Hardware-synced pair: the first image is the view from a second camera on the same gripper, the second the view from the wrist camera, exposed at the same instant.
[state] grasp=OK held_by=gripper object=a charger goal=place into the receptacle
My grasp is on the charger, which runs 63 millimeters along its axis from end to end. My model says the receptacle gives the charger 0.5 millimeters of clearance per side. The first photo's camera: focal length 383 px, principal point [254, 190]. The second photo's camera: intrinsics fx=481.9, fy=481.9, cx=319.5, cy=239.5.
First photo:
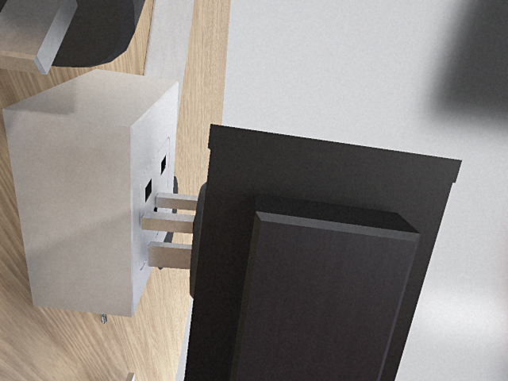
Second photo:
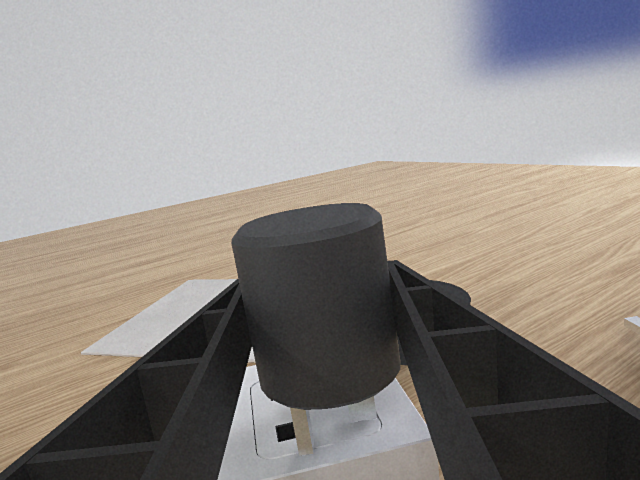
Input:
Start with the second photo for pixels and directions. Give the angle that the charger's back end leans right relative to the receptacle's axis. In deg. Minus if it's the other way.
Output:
-2
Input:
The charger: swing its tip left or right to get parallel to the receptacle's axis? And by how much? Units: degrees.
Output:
Left, 2°
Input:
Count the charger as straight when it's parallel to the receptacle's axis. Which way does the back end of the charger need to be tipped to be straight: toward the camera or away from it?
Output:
The back end needs to be tipped toward the camera.
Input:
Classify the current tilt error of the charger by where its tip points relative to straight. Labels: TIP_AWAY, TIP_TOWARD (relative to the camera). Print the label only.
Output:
TIP_TOWARD
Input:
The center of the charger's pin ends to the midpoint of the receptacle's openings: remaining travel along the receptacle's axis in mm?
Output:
1.0 mm
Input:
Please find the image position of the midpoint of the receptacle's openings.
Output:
[310, 404]
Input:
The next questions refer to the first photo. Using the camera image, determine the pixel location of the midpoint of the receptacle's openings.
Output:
[155, 199]
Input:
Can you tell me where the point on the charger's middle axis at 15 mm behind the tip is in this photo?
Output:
[191, 237]
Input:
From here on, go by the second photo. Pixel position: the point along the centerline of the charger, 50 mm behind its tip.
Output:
[313, 264]
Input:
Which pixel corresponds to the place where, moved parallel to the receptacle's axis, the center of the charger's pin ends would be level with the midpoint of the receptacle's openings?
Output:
[339, 424]
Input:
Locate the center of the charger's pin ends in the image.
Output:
[339, 421]
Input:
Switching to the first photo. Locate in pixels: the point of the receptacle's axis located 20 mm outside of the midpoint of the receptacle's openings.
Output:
[208, 206]
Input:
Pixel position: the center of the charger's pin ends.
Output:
[148, 234]
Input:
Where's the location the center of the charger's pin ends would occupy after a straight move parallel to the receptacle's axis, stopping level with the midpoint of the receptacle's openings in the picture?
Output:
[145, 233]
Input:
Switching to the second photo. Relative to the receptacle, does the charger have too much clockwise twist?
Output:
Yes.
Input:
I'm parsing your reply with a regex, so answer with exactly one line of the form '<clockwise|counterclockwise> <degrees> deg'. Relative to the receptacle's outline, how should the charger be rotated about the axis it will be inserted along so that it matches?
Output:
counterclockwise 11 deg
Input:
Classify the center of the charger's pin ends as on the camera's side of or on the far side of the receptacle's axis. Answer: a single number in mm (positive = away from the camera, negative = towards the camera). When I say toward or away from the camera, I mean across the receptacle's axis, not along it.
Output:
-12.5
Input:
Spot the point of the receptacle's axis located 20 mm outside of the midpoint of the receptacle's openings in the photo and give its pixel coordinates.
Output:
[302, 349]
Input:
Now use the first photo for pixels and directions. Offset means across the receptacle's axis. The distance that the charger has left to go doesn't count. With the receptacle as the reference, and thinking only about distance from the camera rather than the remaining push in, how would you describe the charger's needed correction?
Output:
Further from the camera
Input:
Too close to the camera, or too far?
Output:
Too close.
